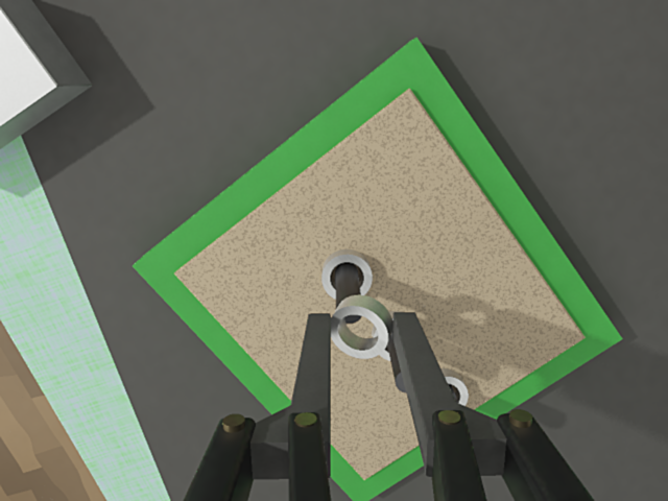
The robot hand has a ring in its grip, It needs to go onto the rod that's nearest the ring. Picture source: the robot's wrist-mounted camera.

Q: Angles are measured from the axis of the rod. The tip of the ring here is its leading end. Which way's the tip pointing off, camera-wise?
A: Toward the camera.
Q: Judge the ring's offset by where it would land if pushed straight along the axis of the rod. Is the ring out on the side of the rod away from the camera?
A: Yes
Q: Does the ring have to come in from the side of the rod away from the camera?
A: Yes
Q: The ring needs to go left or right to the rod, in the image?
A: Left
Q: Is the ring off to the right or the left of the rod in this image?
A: The right
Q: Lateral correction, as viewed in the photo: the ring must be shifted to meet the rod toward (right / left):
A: Left
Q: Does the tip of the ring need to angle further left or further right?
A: Further left
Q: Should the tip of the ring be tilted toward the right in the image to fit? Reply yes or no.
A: no
